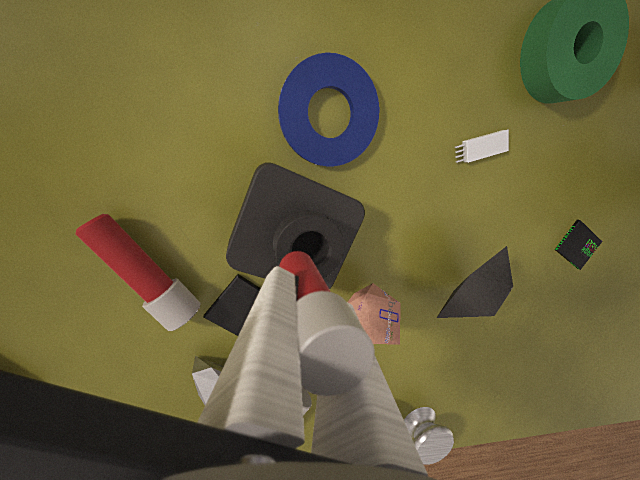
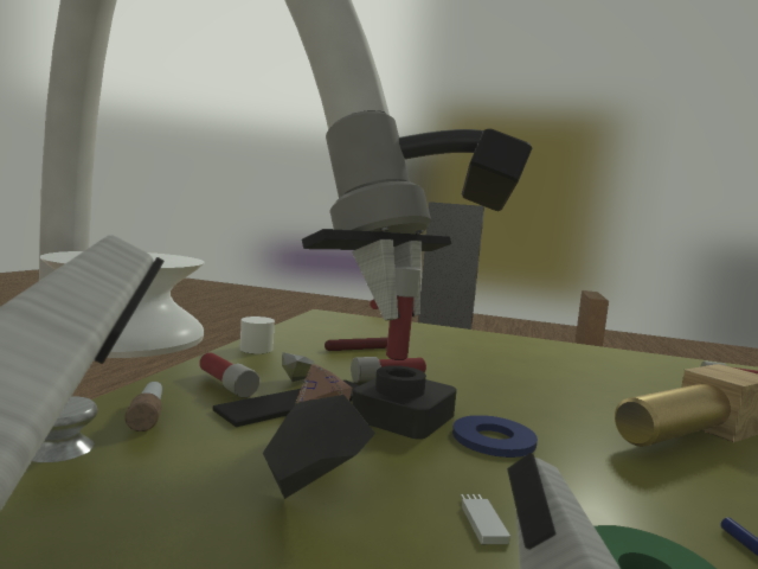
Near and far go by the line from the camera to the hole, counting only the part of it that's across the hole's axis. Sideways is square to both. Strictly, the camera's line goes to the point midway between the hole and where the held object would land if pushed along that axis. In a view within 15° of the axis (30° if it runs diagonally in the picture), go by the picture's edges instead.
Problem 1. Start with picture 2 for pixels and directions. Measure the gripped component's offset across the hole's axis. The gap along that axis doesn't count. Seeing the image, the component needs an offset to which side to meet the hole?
The right
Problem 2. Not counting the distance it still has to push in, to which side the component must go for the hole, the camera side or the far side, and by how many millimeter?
To the camera side, 7.7 mm.
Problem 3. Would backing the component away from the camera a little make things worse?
Yes
